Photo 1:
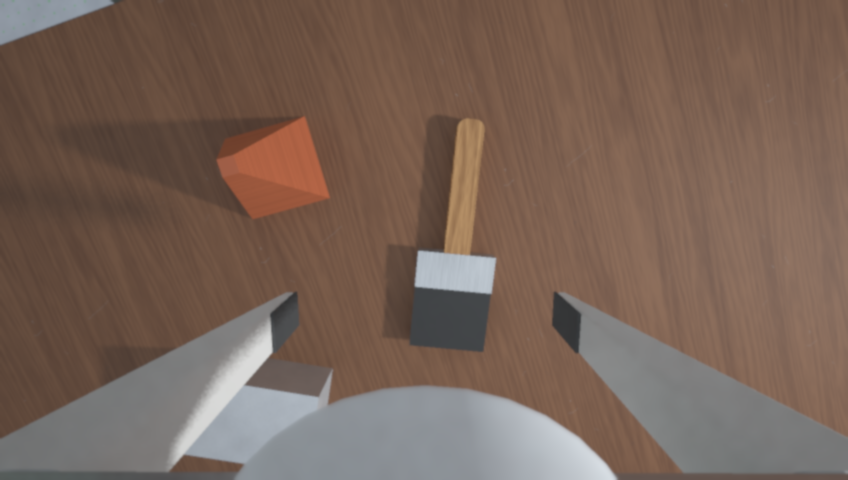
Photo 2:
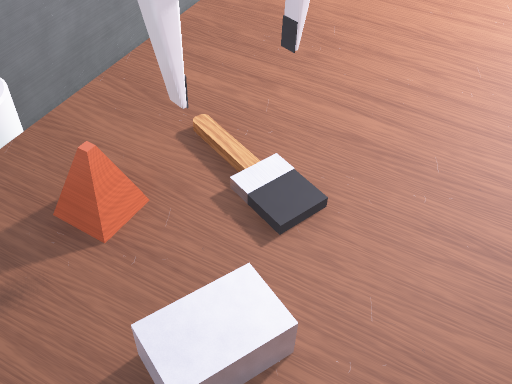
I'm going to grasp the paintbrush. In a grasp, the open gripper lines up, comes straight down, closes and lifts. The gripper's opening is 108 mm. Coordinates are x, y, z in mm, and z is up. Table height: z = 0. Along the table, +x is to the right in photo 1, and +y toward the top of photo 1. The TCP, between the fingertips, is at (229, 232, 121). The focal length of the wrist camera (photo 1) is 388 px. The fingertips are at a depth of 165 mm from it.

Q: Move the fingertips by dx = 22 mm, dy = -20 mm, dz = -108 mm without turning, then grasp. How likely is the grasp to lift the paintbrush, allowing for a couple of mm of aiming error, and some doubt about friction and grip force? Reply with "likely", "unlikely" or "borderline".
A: borderline
